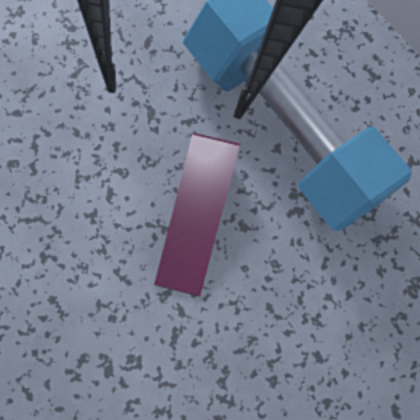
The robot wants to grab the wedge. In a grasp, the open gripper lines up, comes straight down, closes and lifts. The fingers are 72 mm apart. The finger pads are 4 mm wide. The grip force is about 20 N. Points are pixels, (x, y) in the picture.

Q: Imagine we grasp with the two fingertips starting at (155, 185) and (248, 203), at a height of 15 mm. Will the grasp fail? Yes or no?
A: No
